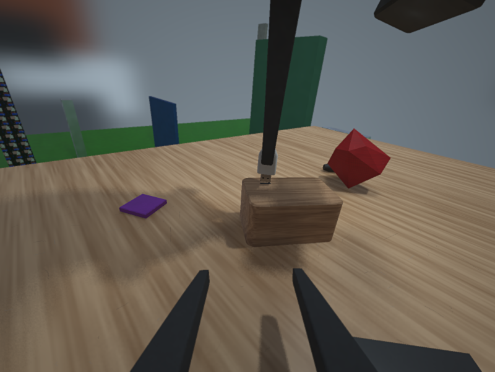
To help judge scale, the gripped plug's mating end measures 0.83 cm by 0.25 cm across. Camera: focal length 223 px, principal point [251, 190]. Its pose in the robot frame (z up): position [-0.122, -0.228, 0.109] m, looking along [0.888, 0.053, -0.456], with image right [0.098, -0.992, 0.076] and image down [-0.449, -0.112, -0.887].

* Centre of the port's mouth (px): [265, 183]
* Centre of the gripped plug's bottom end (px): [265, 181]
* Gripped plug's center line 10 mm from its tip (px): [266, 169]
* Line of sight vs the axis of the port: 65.1°
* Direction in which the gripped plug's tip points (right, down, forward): [-0.08, 0.89, 0.46]
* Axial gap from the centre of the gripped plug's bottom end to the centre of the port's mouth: 1.8 mm
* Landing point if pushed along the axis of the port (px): [264, 183]
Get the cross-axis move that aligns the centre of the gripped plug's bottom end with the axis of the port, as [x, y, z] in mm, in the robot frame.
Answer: [0.6, -0.2, 0.0]
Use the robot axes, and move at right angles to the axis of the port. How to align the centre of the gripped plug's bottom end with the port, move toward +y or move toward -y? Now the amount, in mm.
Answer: -y, 0.2 mm
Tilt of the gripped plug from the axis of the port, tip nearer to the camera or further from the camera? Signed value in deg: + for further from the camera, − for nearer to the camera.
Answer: 0.0
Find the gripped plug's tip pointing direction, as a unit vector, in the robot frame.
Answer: [0.00, 0.00, -1.00]
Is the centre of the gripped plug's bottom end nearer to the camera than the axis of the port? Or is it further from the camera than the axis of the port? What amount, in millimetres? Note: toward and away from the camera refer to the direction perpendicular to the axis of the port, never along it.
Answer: Nearer, 0.6 mm
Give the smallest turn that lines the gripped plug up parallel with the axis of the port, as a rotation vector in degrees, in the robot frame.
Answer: [0, 0, 0]
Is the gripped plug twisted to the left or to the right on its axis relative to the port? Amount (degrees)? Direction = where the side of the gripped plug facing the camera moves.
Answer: Hard to tell from this view: somewhere between 42.0° left and 2.0° right. I'd look again from closer, or from another side.
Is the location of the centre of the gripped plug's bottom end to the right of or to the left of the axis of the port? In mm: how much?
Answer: Left, 0.2 mm
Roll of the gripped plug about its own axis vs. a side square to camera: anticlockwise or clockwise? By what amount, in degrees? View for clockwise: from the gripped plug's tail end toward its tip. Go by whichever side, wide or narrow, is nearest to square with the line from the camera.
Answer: Unclear from this view: probably between 32.0° clockwise and 12.0° anticlockwise. A closer look or another angle would help.
